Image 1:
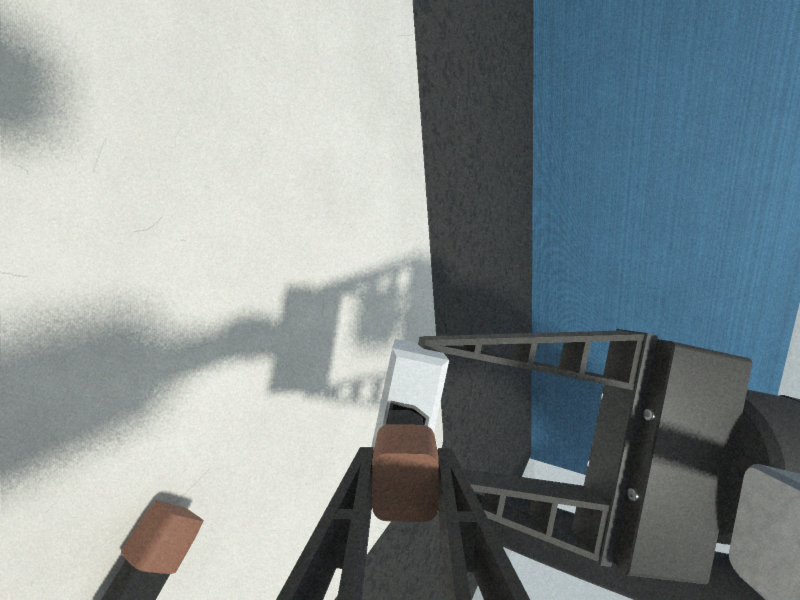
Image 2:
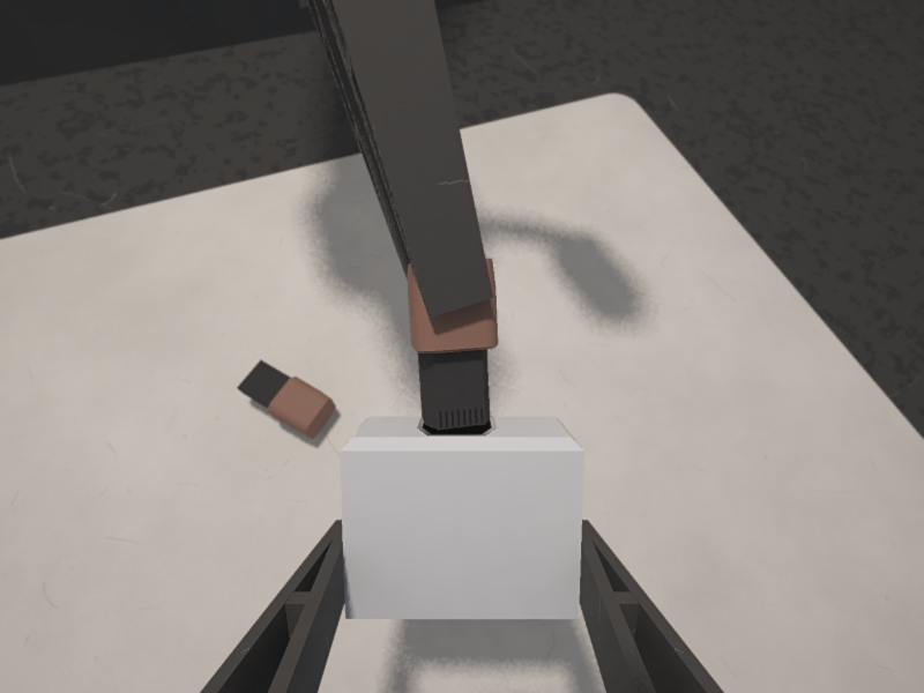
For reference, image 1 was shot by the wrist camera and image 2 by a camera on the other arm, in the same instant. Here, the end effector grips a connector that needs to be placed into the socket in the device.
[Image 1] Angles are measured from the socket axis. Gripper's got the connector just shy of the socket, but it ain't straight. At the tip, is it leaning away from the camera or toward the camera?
Toward

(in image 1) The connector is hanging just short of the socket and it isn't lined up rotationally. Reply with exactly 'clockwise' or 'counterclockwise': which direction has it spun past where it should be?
counterclockwise

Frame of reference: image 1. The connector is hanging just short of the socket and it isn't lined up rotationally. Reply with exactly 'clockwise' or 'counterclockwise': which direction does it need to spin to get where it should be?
clockwise
